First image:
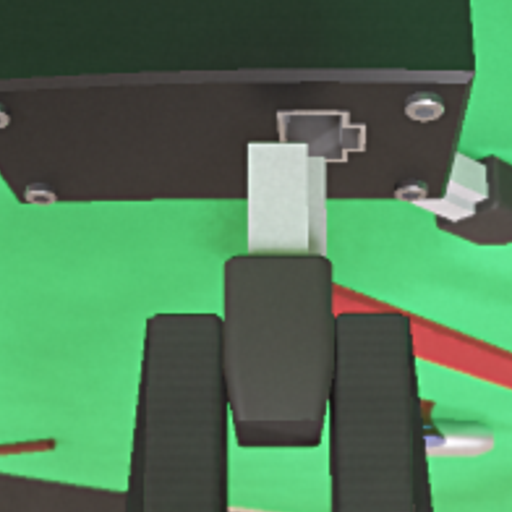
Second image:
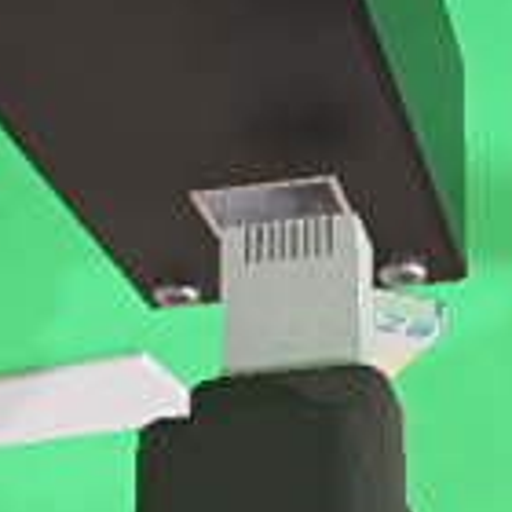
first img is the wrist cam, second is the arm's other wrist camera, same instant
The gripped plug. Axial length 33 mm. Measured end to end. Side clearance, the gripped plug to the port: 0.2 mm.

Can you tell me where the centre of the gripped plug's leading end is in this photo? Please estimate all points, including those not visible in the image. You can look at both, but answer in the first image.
(277, 165)
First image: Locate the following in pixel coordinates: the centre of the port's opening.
(313, 137)
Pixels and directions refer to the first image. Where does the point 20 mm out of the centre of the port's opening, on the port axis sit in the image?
(312, 287)
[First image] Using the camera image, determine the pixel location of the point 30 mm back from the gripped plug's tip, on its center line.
(278, 408)
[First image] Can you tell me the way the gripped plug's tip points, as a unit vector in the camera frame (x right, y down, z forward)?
[0.00, -0.96, 0.28]
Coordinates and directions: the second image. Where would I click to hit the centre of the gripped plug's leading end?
(297, 235)
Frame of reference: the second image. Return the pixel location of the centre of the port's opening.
(273, 207)
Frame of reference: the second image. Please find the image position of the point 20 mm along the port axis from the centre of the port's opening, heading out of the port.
(263, 409)
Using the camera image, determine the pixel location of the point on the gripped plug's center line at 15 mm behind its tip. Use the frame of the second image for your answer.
(298, 396)
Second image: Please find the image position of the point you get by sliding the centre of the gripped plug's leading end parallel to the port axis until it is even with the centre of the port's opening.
(299, 179)
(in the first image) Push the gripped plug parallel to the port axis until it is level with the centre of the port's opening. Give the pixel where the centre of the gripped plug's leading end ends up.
(278, 124)
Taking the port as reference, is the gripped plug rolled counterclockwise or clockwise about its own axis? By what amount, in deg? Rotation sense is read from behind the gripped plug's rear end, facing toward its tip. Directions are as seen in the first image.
clockwise, 3°
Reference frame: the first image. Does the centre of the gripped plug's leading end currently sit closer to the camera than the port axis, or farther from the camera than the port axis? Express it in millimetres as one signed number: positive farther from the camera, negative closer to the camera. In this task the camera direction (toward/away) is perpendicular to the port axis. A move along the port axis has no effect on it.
-3.5
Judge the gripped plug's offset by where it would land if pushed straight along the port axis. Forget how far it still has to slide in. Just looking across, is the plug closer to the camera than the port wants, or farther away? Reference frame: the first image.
closer
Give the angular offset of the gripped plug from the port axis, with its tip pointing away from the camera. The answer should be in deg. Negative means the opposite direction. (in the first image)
2
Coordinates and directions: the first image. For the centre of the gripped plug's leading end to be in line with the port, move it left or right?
right
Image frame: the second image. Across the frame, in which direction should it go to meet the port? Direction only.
left
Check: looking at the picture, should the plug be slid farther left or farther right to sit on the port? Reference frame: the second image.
Farther left
